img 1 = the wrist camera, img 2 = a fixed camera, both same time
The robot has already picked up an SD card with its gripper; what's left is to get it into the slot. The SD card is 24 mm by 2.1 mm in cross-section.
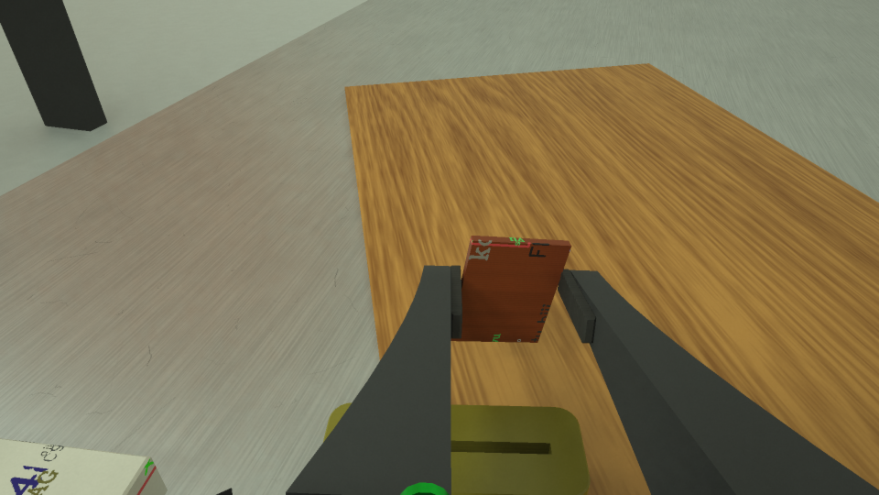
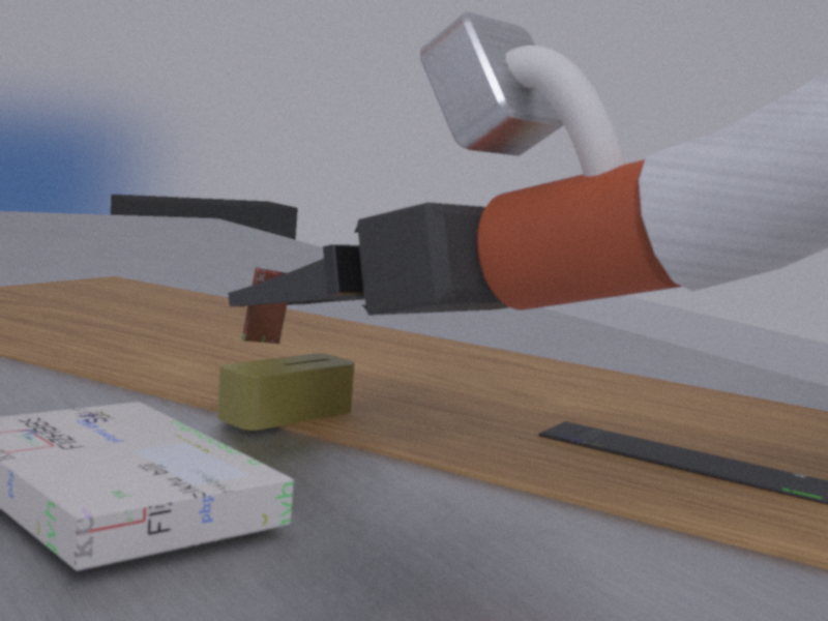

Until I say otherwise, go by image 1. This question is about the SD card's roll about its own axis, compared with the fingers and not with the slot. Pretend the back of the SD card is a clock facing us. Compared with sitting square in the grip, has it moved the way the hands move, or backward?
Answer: It has moved backward, 9.3°.

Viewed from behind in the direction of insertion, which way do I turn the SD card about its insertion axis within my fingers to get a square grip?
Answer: Clockwise

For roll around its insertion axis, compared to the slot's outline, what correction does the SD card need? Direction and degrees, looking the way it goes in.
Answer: Clockwise 9.9°

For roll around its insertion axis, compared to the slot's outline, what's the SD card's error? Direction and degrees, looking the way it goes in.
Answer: Counterclockwise 9.9°

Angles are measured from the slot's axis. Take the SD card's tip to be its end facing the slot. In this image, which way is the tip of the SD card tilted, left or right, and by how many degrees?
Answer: Left, 9.7 degrees

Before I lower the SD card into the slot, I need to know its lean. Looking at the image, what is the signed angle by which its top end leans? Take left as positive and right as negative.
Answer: -9.7°

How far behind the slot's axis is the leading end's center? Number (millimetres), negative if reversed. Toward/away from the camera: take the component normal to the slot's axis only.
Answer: 32

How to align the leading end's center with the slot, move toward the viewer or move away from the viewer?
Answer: Toward
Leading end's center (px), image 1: (493, 339)
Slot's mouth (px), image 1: (494, 447)
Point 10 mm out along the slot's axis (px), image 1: (496, 417)
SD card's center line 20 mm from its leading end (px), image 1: (510, 280)
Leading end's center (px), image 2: (260, 342)
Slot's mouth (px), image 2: (307, 361)
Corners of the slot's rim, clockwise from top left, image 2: (282, 364), (326, 358), (331, 359), (286, 365)
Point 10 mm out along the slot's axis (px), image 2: (308, 338)
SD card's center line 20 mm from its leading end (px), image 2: (269, 297)
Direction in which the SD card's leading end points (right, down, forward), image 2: [-0.20, 0.98, 0.03]
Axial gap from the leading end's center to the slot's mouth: 2 mm
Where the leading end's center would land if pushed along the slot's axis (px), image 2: (260, 347)
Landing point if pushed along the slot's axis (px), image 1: (493, 345)
